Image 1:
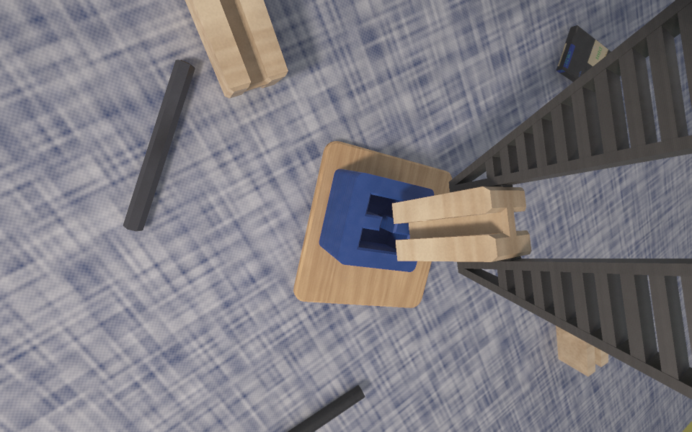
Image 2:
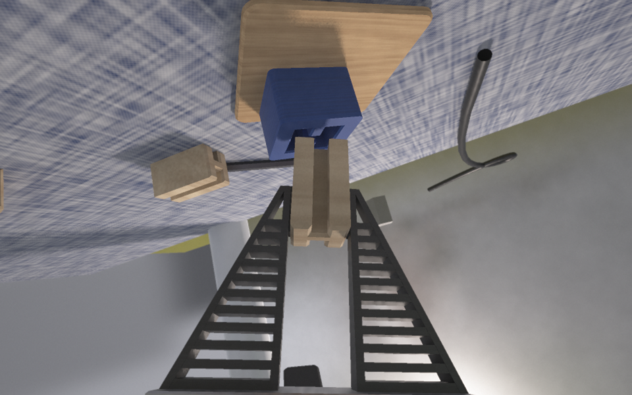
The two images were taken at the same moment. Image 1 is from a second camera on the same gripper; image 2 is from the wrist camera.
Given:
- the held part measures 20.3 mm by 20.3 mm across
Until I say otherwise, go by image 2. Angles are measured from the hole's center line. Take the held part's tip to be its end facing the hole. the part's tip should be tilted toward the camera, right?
yes

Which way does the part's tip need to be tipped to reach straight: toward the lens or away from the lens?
Toward the lens, by 15°.

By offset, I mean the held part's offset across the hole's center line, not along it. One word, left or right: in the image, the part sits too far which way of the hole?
right

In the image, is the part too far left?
No

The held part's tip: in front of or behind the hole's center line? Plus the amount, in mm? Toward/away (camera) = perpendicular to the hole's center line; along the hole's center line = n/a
in front, 5.4 mm

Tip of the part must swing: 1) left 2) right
1

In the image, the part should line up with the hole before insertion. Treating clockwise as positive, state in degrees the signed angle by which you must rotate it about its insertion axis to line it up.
+11°

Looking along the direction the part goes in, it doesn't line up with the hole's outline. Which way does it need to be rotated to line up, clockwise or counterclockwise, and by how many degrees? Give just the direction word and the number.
clockwise 11
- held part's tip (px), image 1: (412, 230)
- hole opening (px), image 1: (388, 225)
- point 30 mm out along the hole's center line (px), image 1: (437, 246)
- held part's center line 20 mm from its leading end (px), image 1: (457, 226)
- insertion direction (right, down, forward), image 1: [-0.39, -0.19, 0.90]
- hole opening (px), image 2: (313, 140)
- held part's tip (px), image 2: (319, 151)
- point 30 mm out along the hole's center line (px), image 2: (330, 204)
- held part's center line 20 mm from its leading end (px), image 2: (319, 193)
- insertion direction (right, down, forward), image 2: [-0.24, -0.94, 0.23]
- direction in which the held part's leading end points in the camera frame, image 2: [0.02, -0.89, 0.46]
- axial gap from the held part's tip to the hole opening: 8.1 mm
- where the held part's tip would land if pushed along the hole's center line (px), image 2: (315, 134)
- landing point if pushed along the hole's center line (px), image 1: (401, 225)

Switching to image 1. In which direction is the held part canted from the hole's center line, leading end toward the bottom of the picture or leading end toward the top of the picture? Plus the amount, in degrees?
down, 19°
